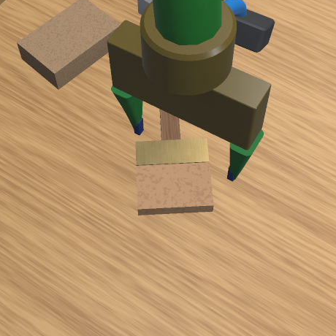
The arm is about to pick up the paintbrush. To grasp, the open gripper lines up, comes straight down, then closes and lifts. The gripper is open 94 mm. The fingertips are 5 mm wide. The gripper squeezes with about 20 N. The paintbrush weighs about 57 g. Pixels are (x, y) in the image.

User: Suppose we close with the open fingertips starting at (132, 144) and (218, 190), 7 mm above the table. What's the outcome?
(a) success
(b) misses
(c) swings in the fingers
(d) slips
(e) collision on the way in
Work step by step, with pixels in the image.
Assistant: Way in: clear.
The fingers overlap it by 6 mm from their tips.
Width at the pads: 85 mm
Once gripped, the pads press on it about 15° from head-on.
Weight: about 57 g
Center of mass: (171, 147), 21 mm horizontally from the middle of where it's gripped
The pads can hold that.
Answer: a
